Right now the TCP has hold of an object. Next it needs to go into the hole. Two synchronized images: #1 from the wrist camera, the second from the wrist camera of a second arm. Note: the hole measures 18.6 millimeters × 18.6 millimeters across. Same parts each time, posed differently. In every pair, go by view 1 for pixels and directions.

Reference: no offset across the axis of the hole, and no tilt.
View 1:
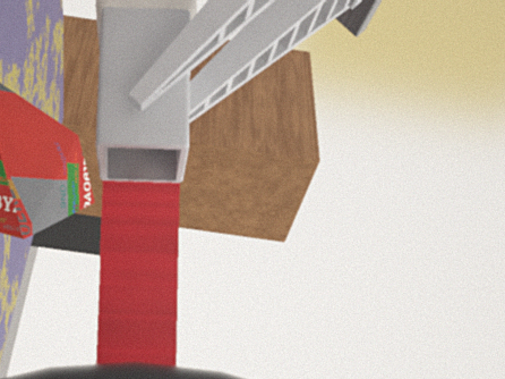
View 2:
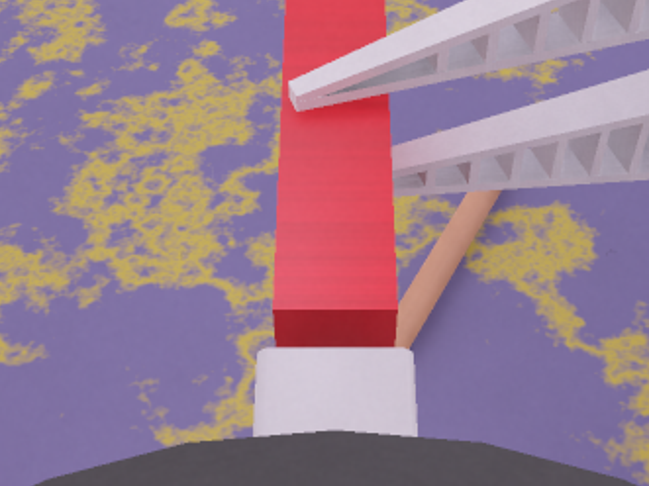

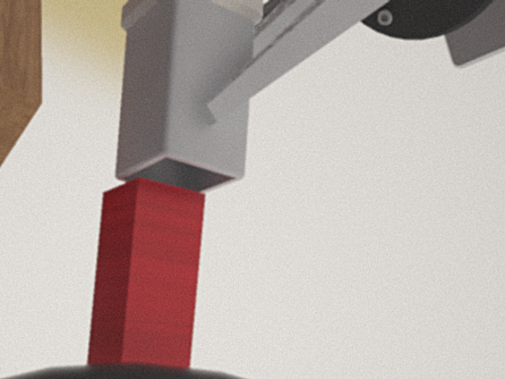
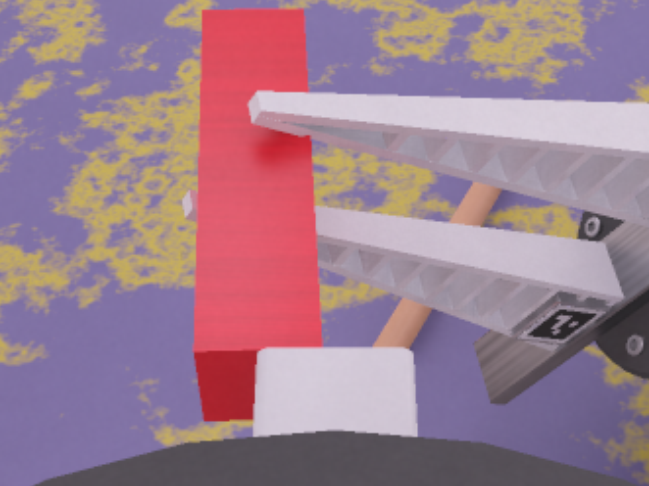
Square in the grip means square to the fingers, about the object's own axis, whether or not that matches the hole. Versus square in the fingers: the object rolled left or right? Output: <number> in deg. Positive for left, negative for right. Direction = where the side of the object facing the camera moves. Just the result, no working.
-29
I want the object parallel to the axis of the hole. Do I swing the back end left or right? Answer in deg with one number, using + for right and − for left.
1
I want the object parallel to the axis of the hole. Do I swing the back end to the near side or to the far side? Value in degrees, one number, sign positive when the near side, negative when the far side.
3
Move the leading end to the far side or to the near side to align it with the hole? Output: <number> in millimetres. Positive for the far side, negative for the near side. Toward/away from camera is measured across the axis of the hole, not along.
-9.7
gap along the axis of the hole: 0.7 mm

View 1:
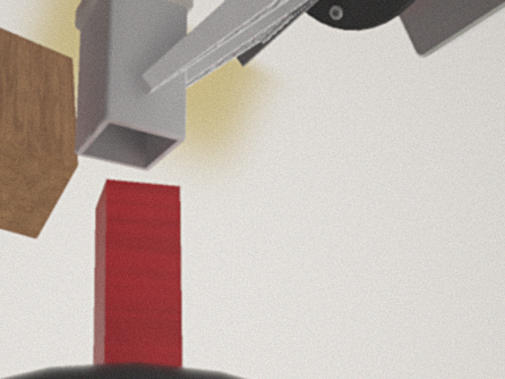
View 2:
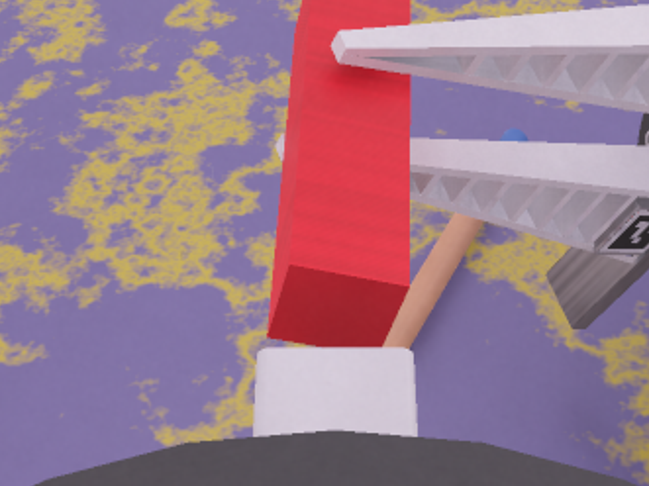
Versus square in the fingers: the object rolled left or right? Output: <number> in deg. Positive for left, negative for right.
-12
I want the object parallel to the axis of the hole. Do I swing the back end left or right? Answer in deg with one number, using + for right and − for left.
-1
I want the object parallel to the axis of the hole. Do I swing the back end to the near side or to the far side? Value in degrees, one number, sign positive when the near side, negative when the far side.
-2
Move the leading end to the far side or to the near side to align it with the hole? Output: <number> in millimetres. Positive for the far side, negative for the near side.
-0.9
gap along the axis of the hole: 13.1 mm
